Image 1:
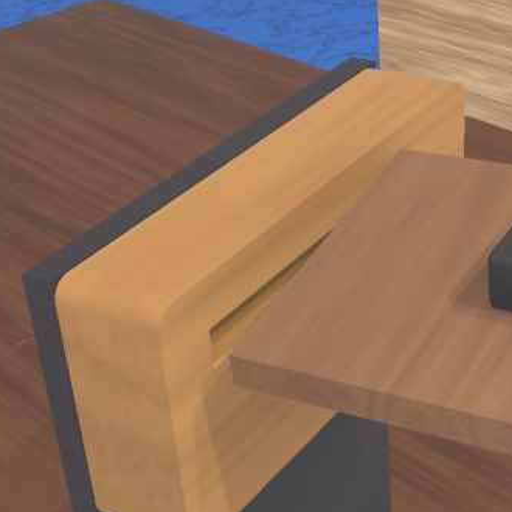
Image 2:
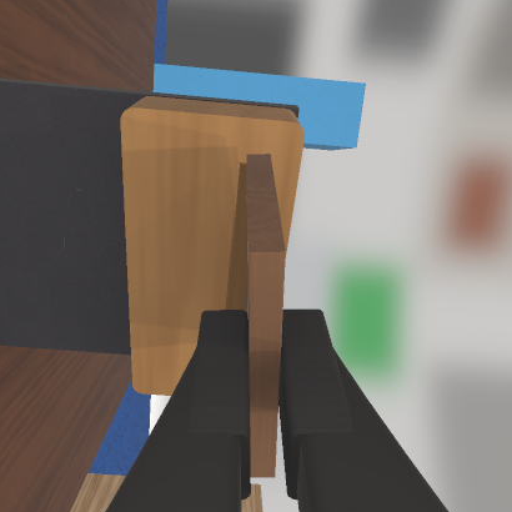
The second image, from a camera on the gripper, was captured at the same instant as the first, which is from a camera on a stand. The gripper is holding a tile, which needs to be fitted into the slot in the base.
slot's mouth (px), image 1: (319, 259)
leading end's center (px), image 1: (323, 256)
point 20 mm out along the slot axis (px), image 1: (422, 284)
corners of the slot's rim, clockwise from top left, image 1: (211, 331), (407, 169), (407, 200), (215, 365)
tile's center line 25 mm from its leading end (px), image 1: (464, 283)
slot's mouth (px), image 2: (241, 268)
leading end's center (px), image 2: (257, 260)
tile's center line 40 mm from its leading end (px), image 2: (263, 364)
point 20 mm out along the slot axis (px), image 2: (241, 306)
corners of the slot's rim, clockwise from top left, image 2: (239, 164), (263, 166), (242, 349), (223, 348)
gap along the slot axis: 4.4 mm
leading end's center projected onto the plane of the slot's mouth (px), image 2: (257, 253)
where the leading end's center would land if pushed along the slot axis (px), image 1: (301, 250)

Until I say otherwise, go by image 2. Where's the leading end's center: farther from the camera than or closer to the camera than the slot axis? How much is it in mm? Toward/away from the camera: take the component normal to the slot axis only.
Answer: closer, 4.9 mm

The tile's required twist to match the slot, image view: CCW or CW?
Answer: CW

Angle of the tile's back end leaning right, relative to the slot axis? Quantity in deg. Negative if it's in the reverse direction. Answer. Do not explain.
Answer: 0

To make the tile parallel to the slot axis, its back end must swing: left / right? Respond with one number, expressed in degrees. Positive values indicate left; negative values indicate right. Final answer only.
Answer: 0

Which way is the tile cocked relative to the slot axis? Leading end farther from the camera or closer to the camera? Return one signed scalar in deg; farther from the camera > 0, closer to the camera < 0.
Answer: -4

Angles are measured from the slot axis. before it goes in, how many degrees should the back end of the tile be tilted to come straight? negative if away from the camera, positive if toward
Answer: +4°

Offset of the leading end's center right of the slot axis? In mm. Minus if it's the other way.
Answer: 4.9

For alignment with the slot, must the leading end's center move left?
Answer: yes
